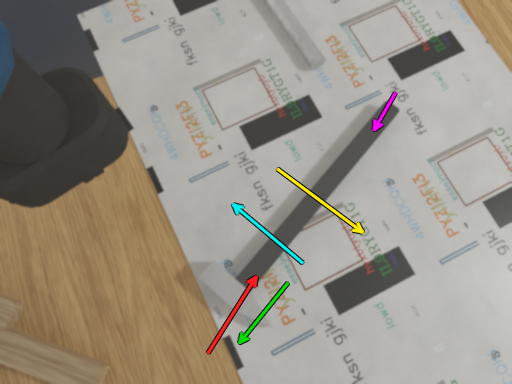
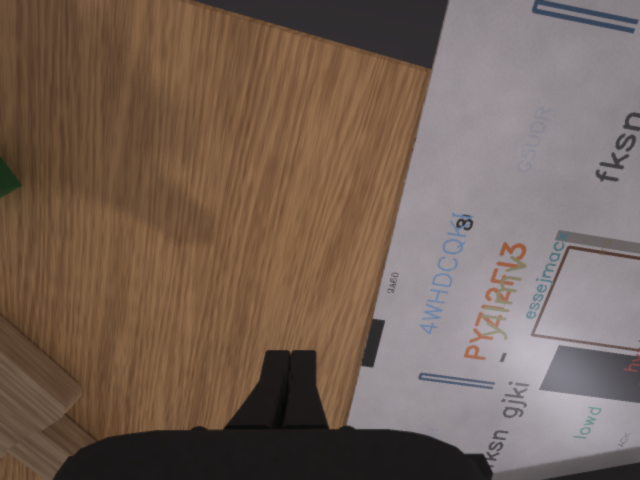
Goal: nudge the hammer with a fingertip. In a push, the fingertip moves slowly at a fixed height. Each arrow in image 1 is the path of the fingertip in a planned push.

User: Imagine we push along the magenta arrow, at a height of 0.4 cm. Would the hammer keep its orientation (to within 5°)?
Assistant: Yes
